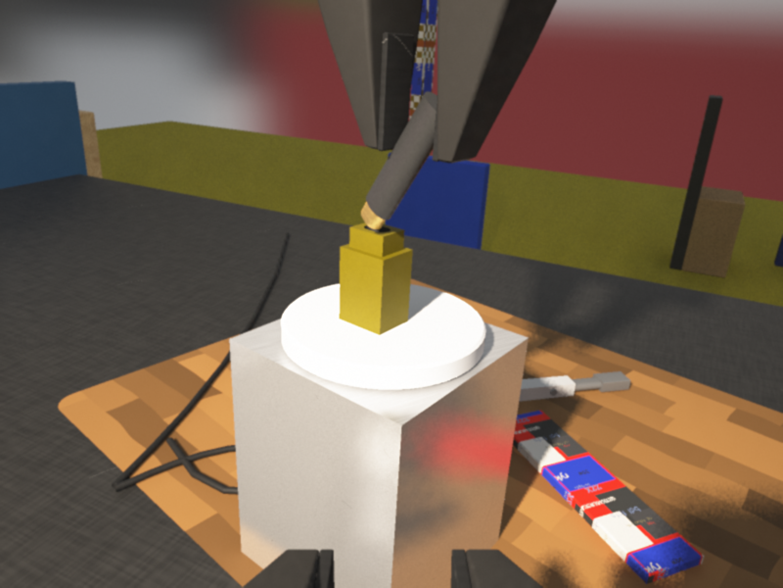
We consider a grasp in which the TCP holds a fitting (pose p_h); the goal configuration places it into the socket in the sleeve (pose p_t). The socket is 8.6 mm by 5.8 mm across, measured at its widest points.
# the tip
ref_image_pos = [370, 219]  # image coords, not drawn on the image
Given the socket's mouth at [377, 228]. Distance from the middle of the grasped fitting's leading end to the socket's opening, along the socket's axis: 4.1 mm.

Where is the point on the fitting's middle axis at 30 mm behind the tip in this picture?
[420, 136]
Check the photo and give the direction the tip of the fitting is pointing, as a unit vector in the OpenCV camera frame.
[-0.45, 0.64, 0.62]
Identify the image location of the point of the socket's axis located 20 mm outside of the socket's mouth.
[380, 161]
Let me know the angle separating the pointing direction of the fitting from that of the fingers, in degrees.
31.5 degrees
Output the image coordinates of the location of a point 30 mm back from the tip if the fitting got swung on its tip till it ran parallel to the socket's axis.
[374, 111]
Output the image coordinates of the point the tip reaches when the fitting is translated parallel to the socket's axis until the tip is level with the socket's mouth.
[370, 233]
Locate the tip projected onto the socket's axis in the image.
[377, 215]
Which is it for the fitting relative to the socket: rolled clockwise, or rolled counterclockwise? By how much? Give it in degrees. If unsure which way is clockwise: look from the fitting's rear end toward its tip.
Clockwise, 16.8 degrees
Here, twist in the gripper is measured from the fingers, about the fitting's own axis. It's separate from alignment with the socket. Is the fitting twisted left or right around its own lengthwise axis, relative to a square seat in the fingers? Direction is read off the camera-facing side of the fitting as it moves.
Left
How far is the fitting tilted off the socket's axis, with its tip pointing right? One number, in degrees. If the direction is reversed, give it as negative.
-23.5
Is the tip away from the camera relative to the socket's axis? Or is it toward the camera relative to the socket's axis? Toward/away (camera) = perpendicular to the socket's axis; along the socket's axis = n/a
Toward
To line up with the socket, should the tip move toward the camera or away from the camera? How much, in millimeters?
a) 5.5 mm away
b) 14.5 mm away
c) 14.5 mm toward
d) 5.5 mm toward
a
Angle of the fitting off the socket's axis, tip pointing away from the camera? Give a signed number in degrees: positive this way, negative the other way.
21.6
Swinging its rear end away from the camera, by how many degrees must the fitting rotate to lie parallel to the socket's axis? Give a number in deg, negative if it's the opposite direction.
21.6
